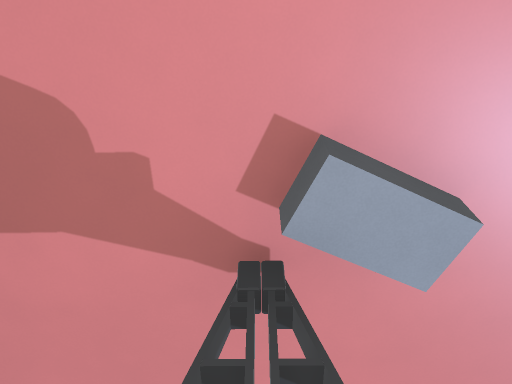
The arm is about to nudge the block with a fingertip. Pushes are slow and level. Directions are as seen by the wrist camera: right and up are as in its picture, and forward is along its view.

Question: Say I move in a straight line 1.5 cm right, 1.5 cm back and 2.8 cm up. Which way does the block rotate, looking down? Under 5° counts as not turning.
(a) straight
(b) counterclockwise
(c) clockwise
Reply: c

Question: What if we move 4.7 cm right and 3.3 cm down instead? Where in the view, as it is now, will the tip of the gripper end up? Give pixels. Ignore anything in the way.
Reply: (391, 363)

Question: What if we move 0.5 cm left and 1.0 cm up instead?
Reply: (246, 245)

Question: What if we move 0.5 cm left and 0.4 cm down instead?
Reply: (248, 283)
